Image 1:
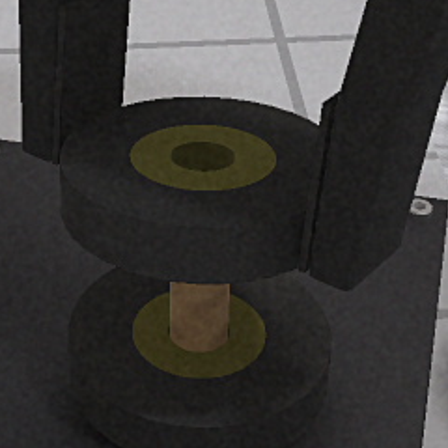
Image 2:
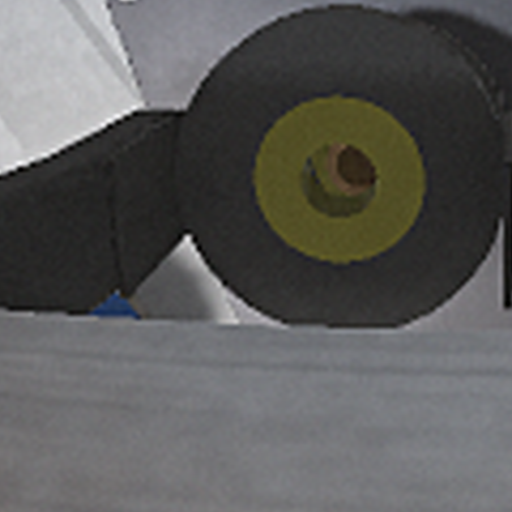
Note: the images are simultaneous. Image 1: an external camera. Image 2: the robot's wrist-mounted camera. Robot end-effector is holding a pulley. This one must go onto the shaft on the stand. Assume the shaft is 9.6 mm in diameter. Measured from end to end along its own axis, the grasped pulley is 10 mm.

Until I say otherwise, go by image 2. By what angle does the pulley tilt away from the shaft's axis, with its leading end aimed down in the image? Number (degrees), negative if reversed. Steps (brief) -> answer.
Leading end at (345,161)
10 mm back along its center line: (338,181)
If it were straight, that would be at (332,172)
The difference has a component of 9.8 px down in the image
At about 7.74 px/mm, that's 9.8 / 7.74 = 1.3 mm
Its rear end leans asin(1.3 / 10) = 7° that way, so its leading end points up in the image
=> -7
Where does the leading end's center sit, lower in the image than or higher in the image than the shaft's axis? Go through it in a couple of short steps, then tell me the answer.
Leading end at (345,161), shaft at (357,165)
Gap along the axis ≈ 5.7 mm
Pushed straight on, it lands at (352,156)
Its miss has a component of 9.0 px up in the image
Scale that way ≈ 6.94 px/mm
Offset = 9.0 / 6.94 = 1.3 mm
=> higher
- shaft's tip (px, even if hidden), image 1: (201,235)
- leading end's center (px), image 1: (201,212)
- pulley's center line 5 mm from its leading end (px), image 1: (201,183)
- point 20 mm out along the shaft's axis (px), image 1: (203,131)
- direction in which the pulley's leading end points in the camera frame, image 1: [0.02, 0.89, 0.45]
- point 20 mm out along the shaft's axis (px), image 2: (332,187)
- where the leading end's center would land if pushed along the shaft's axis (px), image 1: (200,241)
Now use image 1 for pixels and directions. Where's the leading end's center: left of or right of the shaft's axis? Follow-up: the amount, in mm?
left, 0.1 mm
